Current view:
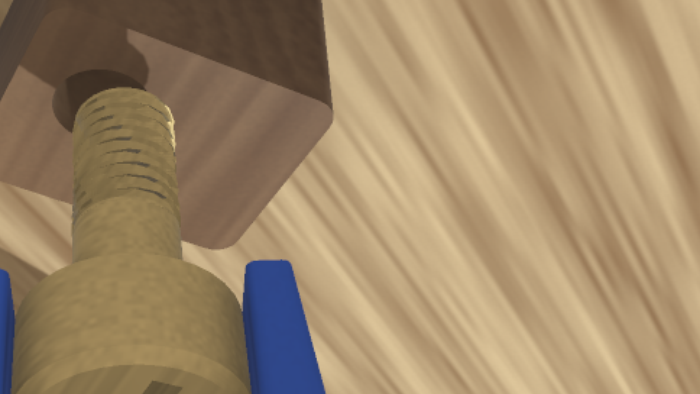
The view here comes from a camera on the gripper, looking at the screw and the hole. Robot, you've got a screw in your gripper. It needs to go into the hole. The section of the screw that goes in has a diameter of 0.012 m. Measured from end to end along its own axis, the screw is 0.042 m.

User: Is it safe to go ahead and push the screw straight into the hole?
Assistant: Not yet. Tilt the screw's tail end 4 degrees left, pivoting on its tip. Move the screw 3 mm left and 4 mm away from the camera. Then slide it straight in.
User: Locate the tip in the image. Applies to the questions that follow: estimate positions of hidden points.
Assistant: (123, 122)
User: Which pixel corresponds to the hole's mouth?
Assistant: (102, 106)
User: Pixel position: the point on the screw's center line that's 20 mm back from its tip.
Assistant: (127, 251)
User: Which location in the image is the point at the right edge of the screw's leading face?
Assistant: (171, 124)
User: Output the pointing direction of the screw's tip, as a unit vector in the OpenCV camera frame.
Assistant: [-0.05, -0.70, 0.72]
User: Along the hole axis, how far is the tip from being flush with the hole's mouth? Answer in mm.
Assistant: 6 mm
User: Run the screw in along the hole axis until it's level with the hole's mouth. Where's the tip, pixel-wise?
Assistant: (126, 87)
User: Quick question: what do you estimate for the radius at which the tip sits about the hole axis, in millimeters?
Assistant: 5
